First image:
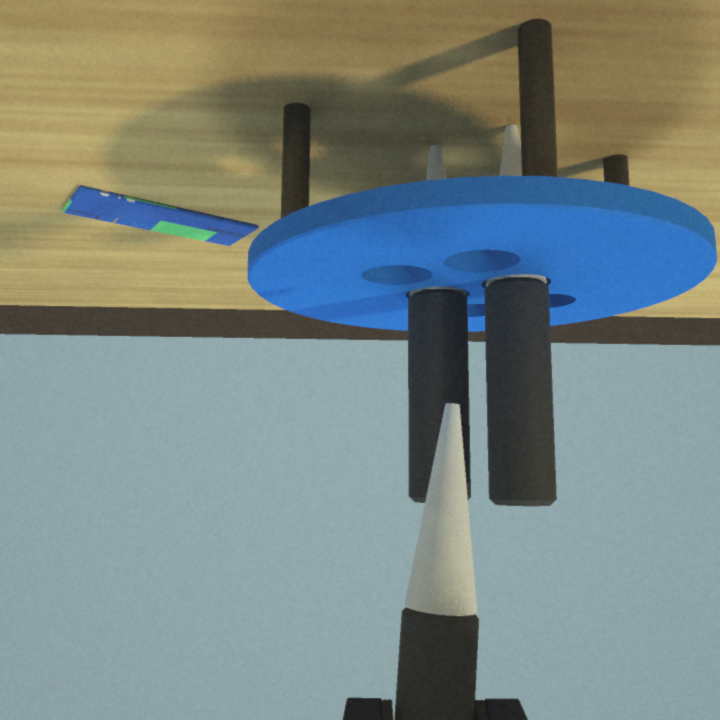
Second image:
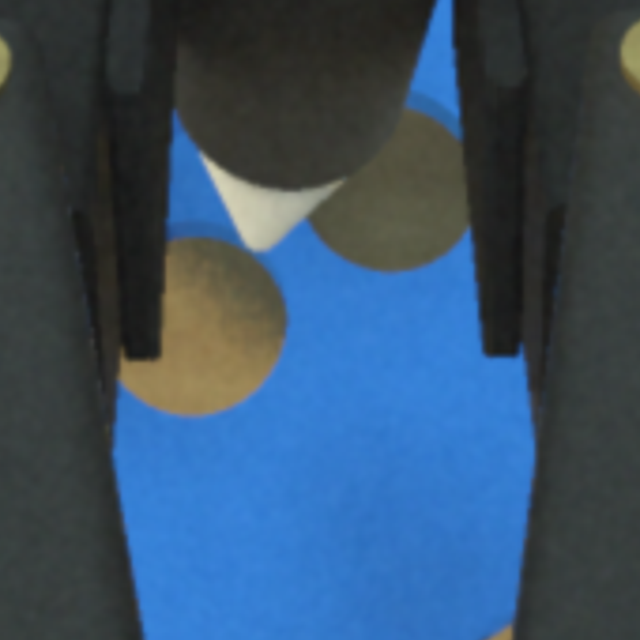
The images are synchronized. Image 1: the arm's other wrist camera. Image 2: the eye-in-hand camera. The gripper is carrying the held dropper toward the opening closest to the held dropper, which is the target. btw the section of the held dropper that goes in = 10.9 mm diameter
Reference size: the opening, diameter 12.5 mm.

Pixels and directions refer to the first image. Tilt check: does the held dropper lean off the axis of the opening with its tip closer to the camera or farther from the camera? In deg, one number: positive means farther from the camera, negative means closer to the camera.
+1.5
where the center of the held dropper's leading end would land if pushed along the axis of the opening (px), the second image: (272, 323)
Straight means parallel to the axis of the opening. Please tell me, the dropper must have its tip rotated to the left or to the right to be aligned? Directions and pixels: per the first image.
To the left.
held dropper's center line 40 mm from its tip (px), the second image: (297, 15)
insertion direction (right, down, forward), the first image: [0.01, -0.99, 0.16]
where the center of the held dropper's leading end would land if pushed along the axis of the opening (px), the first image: (450, 260)
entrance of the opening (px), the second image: (193, 316)
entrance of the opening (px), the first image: (481, 261)
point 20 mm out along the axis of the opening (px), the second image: (174, 239)
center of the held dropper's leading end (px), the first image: (452, 404)
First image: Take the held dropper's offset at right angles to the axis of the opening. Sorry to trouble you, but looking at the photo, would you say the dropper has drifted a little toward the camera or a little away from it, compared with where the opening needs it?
toward
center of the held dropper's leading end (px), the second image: (260, 232)
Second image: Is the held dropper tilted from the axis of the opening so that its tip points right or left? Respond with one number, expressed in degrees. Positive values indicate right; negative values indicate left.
-4.3
